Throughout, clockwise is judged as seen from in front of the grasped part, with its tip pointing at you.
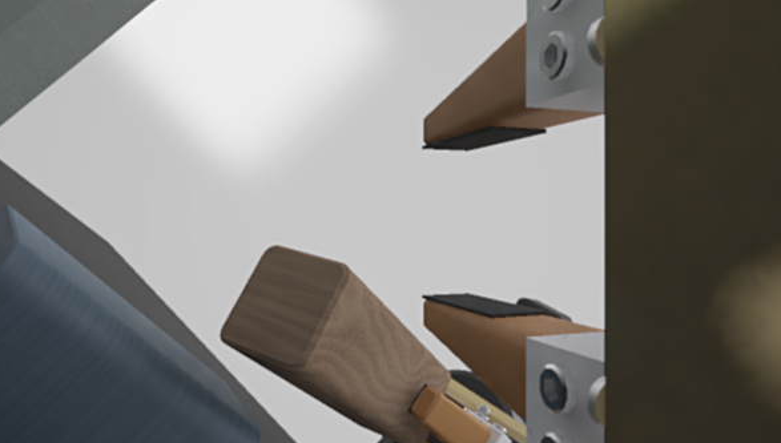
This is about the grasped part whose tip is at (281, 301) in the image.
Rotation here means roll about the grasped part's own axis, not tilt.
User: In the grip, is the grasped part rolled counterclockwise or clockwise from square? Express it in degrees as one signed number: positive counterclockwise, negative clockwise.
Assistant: 12
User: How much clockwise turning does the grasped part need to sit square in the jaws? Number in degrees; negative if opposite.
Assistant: 12
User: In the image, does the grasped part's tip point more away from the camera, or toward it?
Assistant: Toward
